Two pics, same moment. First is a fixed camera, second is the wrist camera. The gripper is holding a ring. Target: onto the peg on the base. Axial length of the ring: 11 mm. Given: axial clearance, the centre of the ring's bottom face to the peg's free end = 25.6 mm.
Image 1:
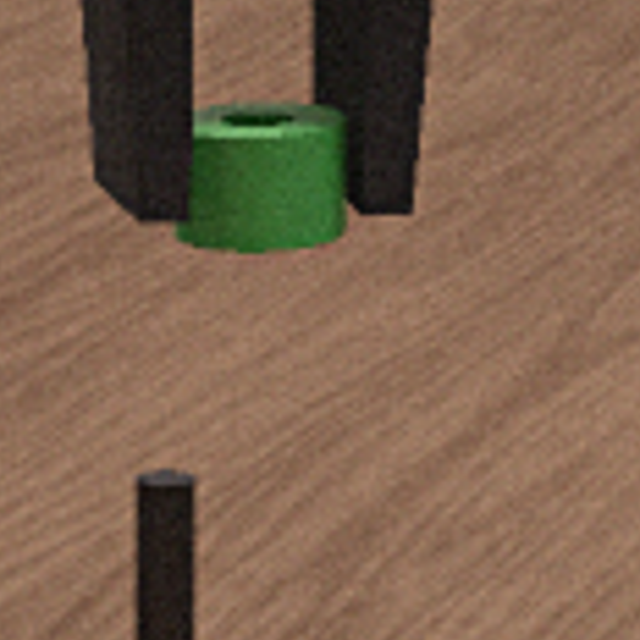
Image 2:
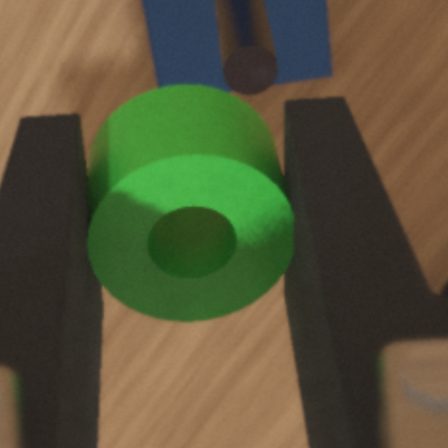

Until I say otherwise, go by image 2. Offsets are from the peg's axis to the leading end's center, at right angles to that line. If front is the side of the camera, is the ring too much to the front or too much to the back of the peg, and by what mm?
Too much to the front, 5 mm.

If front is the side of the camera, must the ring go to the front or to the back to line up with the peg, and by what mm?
To the back, 5 mm.
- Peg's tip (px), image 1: (166, 477)
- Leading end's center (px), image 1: (259, 233)
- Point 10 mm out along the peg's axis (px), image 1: (166, 380)
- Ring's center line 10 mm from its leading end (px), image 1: (257, 133)
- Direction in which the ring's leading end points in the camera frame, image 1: [0.03, 0.93, 0.35]
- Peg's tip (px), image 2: (250, 70)
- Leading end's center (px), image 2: (182, 166)
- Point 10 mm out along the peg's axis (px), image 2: (258, 117)
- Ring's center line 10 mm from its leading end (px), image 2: (190, 233)
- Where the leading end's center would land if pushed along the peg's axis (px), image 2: (175, 36)
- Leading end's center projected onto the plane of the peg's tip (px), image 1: (256, 485)
